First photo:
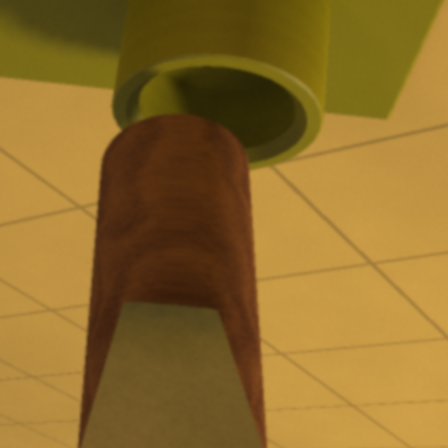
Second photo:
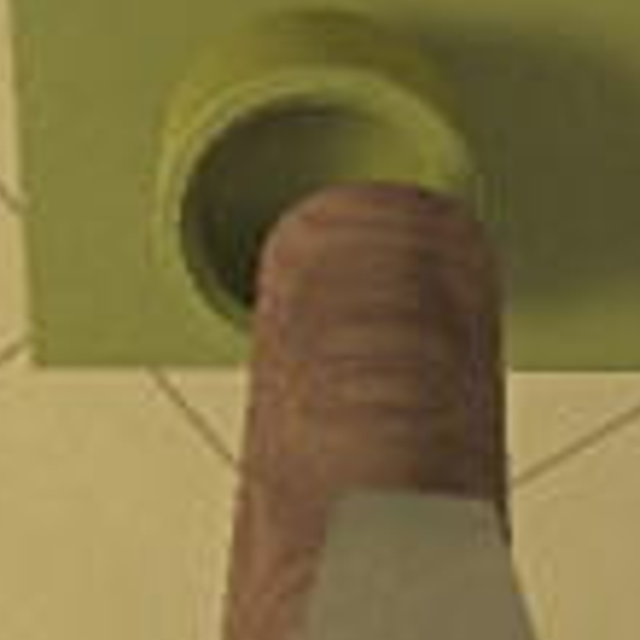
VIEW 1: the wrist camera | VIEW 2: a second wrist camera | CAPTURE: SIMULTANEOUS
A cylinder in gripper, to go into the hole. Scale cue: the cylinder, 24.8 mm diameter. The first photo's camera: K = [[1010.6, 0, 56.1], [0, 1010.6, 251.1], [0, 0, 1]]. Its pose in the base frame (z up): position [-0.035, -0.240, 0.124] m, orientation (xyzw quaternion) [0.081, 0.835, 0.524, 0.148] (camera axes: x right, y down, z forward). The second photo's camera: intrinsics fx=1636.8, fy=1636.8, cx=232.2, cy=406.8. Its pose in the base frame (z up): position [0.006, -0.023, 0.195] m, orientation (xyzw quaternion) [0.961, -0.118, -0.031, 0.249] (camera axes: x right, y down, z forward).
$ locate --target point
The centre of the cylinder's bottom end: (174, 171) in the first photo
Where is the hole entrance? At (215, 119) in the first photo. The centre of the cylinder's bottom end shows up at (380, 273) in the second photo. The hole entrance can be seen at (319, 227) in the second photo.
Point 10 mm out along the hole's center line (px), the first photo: (209, 169)
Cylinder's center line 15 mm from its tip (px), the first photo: (173, 235)
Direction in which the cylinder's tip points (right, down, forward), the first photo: [0.09, -0.73, 0.68]
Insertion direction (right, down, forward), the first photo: [0.16, -0.90, 0.41]
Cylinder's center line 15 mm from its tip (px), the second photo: (376, 377)
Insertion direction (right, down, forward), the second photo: [0.00, -0.49, 0.87]
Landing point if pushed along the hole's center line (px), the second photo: (371, 230)
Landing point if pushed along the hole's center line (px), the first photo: (181, 114)

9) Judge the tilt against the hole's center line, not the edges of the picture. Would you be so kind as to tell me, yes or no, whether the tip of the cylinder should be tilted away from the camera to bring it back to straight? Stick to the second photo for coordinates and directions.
Yes

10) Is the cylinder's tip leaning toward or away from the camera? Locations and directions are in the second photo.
It's leaning toward the camera.

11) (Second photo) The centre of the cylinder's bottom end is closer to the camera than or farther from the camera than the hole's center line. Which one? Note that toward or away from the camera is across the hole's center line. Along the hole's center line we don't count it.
Farther

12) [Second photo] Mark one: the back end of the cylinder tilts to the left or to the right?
left

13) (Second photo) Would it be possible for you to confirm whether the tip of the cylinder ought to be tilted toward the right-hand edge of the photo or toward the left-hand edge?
It ought to be tilted toward the left-hand edge.
